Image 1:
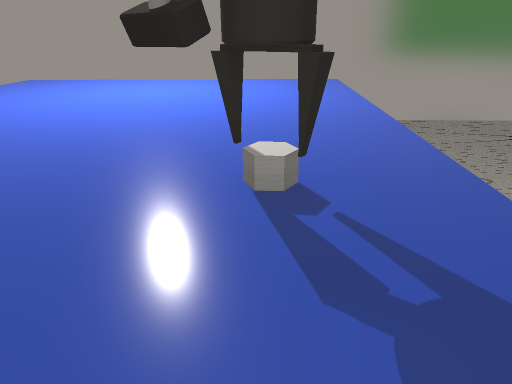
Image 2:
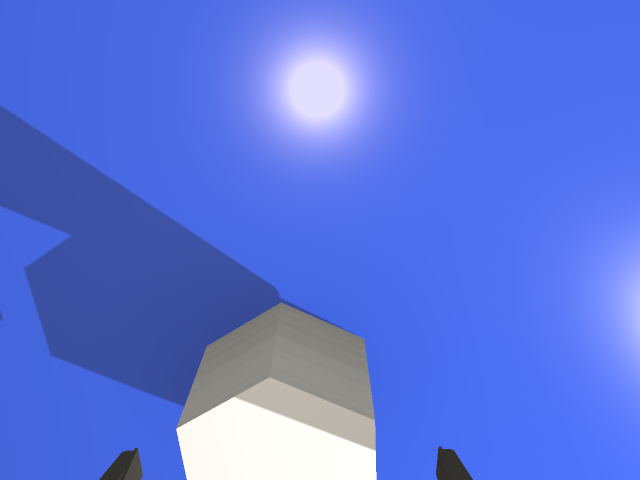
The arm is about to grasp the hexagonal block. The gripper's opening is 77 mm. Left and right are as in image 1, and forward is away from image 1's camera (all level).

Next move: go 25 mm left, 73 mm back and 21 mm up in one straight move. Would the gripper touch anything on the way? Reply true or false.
false
